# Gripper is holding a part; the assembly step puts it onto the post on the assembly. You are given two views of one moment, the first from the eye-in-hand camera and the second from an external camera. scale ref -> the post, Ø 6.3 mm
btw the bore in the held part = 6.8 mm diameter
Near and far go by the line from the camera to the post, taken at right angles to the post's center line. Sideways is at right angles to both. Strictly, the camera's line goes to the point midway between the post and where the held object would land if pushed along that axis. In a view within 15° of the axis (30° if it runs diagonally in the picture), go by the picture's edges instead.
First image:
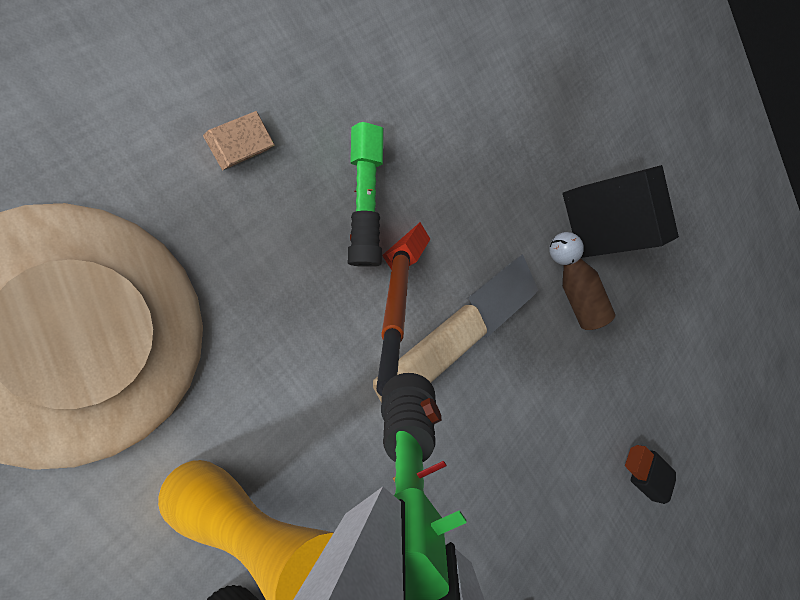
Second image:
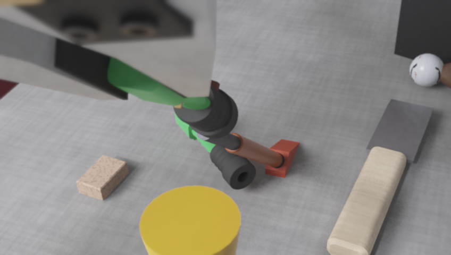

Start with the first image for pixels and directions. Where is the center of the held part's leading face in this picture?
(408, 395)

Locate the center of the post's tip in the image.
(386, 388)

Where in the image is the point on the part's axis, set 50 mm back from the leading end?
(410, 513)

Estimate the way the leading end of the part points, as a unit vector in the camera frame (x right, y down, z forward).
[0.00, -0.39, 0.92]

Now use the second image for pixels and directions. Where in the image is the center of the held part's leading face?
(215, 115)

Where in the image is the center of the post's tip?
(204, 131)

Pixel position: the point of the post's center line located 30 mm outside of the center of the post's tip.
(173, 118)

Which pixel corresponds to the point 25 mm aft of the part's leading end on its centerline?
(193, 100)

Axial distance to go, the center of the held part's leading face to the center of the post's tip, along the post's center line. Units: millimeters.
3.2 mm

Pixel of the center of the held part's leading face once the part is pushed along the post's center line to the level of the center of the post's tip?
(218, 116)

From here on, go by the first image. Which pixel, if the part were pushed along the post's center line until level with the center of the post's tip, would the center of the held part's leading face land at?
(408, 389)

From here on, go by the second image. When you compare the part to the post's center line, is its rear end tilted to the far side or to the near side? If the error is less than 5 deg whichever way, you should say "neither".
neither

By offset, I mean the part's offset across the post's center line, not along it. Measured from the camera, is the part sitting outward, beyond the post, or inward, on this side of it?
Inward

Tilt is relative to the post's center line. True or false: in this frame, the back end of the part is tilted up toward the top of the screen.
True

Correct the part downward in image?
Yes

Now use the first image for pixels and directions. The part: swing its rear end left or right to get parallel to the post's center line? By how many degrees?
left, 2 deg
